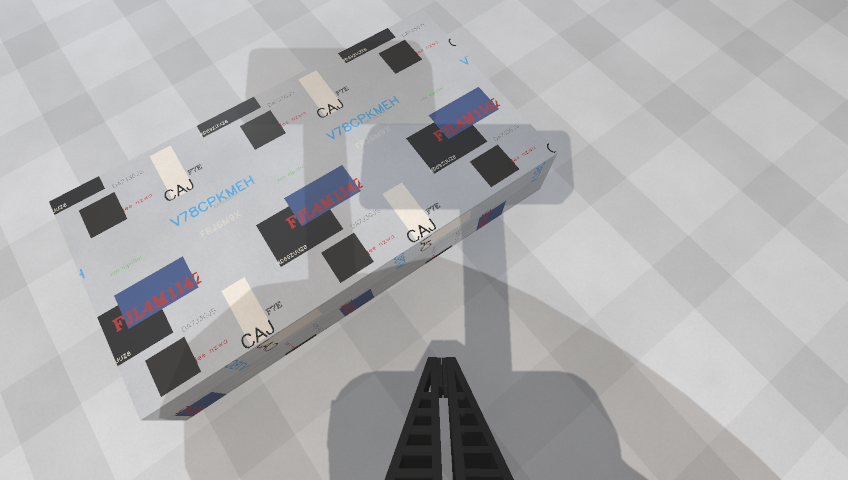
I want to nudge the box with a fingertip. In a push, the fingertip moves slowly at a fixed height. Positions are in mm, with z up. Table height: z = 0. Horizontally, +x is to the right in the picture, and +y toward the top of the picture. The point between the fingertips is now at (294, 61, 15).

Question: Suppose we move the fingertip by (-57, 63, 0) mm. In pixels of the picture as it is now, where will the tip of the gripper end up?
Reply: (295, 199)

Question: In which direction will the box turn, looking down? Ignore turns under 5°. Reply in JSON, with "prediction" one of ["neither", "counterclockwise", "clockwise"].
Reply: {"prediction": "clockwise"}
